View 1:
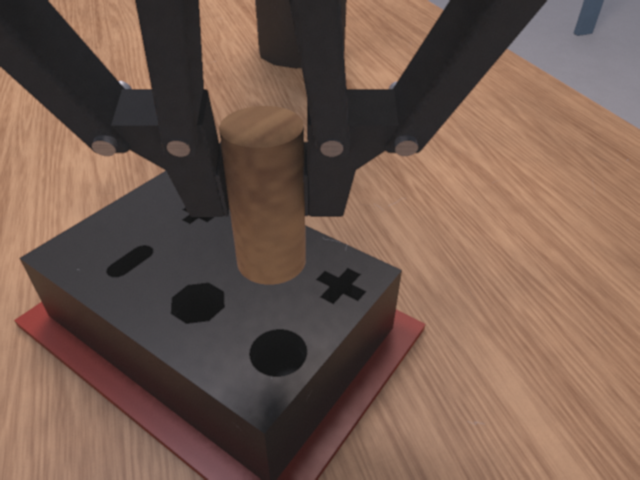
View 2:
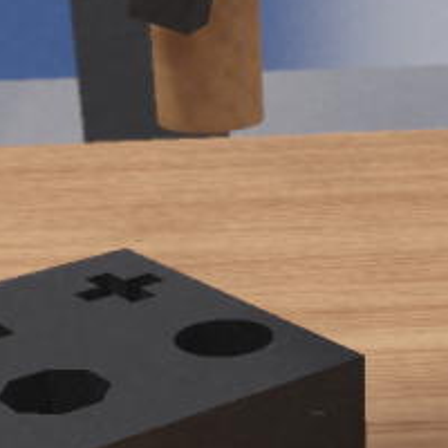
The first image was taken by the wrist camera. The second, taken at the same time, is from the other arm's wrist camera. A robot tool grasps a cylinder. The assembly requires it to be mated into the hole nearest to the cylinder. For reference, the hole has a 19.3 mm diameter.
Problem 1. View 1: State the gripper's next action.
It's lined up and straight, so push it straight in.

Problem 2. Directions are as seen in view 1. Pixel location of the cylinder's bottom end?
(271, 259)

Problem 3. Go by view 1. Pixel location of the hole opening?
(278, 352)

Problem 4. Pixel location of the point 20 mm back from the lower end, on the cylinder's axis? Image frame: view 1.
(267, 202)

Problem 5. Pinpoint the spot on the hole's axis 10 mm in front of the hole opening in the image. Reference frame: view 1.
(276, 332)

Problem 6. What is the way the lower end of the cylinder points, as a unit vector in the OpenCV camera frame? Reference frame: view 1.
[0.00, 0.76, 0.66]

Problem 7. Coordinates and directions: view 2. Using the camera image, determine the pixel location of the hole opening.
(223, 337)

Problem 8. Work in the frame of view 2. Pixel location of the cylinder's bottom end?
(211, 119)

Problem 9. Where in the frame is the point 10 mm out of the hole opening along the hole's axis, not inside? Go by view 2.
(221, 288)

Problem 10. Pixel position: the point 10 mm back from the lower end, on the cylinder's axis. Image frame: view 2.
(207, 62)

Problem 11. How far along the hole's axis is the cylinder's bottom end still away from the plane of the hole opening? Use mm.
41.9 mm

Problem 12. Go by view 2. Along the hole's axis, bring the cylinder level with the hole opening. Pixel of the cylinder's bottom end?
(223, 337)

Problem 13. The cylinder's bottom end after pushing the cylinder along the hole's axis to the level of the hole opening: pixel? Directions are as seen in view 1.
(278, 351)

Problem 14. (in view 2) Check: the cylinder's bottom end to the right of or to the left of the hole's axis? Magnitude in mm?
0.1 mm left
